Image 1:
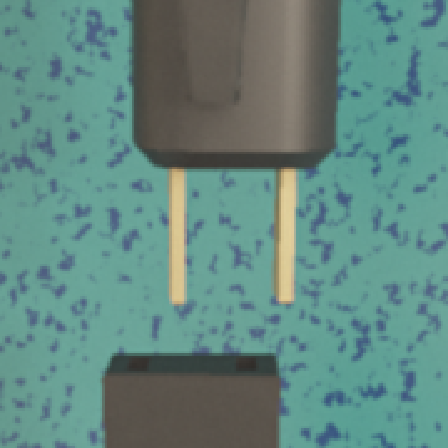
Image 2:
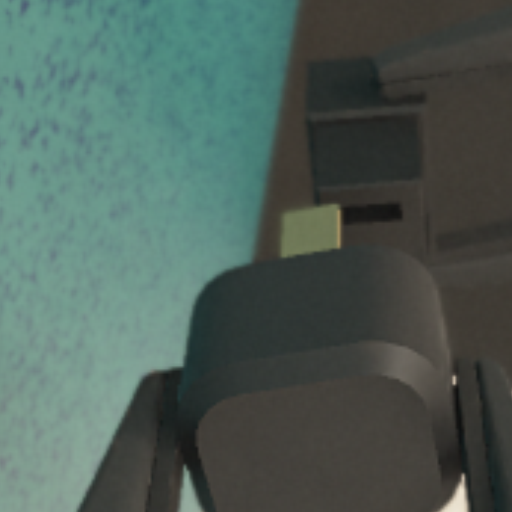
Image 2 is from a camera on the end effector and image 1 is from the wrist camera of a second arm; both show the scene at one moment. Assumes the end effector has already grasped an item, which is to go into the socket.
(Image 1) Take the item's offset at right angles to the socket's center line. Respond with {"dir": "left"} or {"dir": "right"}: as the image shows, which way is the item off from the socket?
{"dir": "right"}
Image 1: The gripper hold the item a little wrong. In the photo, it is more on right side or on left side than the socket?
Right side
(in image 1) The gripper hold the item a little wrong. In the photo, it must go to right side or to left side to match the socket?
Left side
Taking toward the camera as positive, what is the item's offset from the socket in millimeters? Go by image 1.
-6 mm
